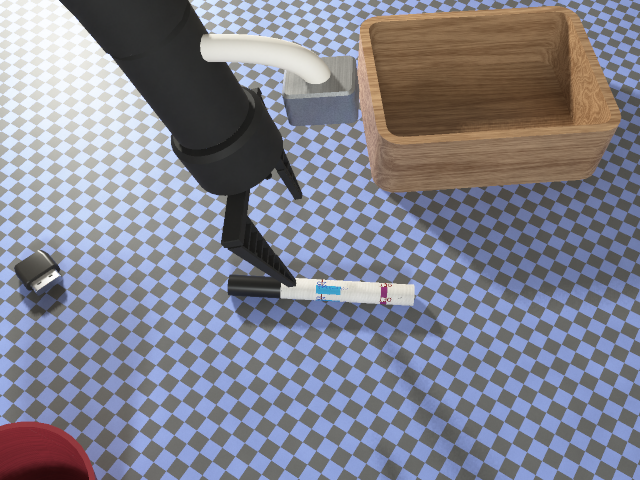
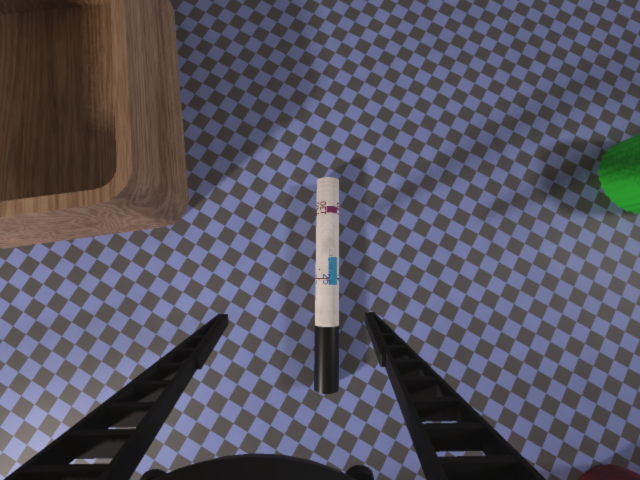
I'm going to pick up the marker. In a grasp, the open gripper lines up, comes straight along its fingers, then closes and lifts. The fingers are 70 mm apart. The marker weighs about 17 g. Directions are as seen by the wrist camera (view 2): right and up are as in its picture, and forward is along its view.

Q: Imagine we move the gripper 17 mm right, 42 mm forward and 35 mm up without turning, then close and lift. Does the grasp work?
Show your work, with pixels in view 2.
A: Open fingertips: [274, 248] and [378, 247]
Their height above the table: 14 mm
Way in: clear.
The fingers overlap it by 3 mm from their tips.
They meet a corner or a slope.
That's too steep for friction to hold.
Answer: No
